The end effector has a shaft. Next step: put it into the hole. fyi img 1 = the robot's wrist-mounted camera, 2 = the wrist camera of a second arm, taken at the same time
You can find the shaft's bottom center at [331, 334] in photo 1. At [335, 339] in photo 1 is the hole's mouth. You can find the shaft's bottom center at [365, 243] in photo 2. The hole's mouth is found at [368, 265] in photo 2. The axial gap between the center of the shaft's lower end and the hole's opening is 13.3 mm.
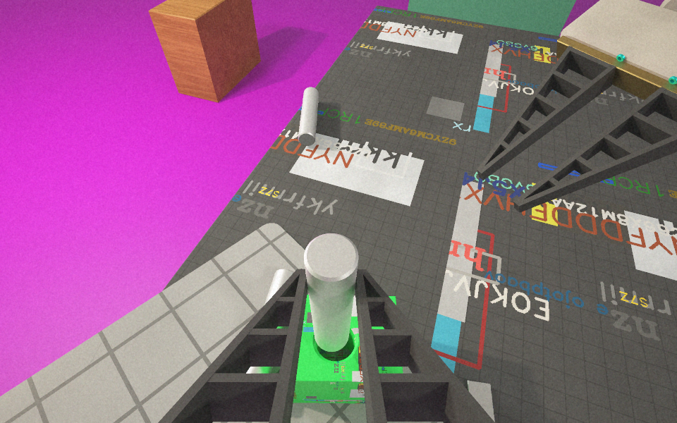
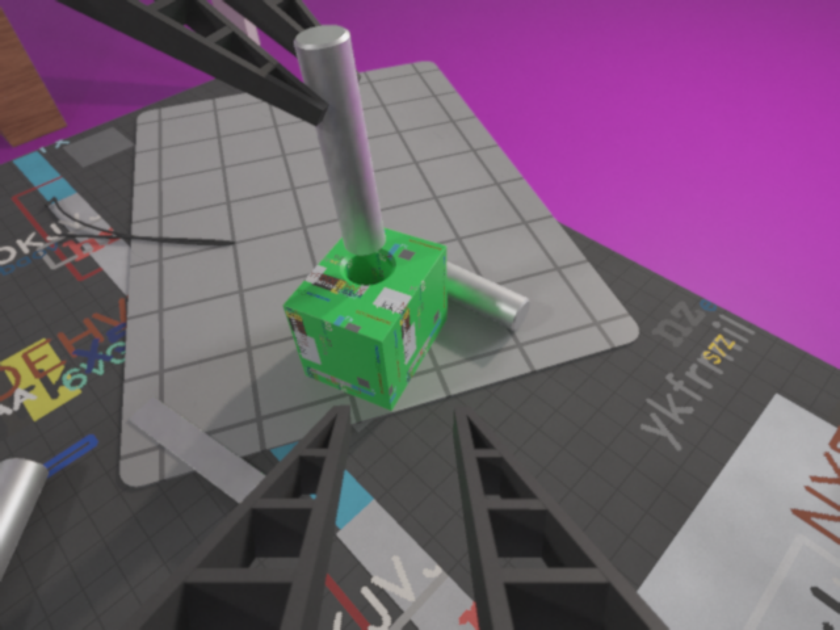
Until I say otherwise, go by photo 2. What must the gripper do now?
Swing the shaft's tail end 2.9 degrees to the right and 2.3 degrees nearer to the camera, pivoting on its bottom. Shift the shaft 2.9 mm nearer to the camera. Then slide it straight in.
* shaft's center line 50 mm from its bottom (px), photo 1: [331, 305]
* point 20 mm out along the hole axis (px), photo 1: [335, 328]
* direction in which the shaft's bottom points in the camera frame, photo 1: [-0.02, 0.58, 0.81]
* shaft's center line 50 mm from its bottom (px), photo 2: [347, 157]
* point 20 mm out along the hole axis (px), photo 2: [363, 237]
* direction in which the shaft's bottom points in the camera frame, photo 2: [0.09, 0.68, 0.72]
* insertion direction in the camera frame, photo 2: [0.04, 0.66, 0.75]
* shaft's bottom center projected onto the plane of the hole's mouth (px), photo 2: [368, 262]
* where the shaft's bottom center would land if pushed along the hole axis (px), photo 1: [331, 341]
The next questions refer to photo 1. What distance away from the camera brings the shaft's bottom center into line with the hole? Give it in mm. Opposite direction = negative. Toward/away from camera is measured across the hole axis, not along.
1.5
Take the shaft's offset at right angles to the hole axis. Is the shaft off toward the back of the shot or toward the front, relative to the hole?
Toward the front
